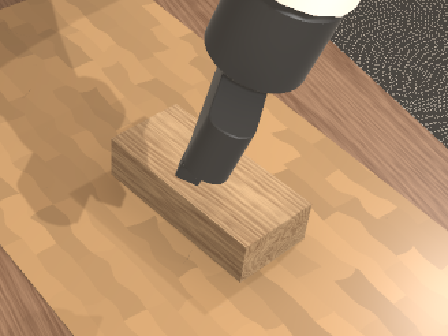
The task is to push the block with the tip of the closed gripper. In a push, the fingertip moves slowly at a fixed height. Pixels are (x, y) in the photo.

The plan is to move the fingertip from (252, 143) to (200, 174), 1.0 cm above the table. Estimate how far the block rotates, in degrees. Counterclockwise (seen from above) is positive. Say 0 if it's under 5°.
18
